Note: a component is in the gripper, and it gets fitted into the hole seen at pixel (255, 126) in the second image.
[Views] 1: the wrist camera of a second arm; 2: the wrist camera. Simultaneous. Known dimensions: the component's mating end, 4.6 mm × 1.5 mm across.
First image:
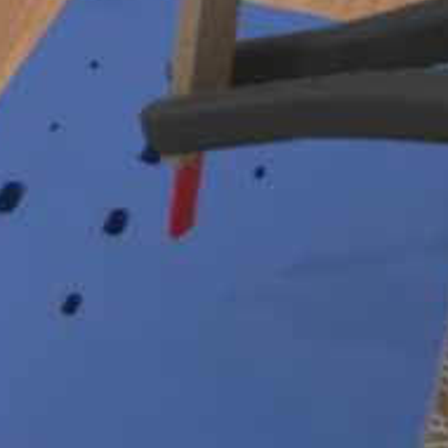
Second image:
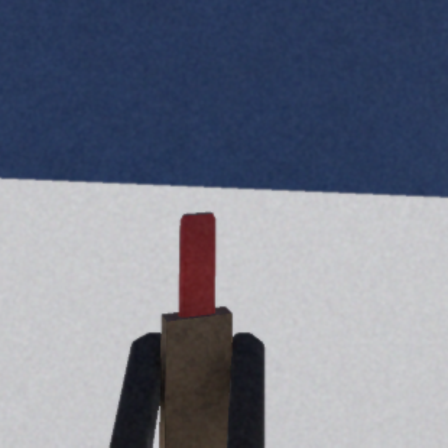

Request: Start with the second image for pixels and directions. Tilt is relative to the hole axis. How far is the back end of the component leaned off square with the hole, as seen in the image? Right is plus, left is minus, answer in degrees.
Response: 2.1°
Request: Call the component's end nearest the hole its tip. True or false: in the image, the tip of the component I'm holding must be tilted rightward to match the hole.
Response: True
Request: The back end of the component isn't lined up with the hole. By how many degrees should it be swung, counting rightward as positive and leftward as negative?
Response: -2.1°
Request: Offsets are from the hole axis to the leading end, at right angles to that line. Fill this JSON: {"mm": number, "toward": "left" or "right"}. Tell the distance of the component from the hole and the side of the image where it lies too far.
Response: {"mm": 7, "toward": "left"}
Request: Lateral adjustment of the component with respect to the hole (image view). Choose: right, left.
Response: Right
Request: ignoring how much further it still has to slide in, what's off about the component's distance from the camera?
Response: it's too close
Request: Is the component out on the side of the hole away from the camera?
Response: No
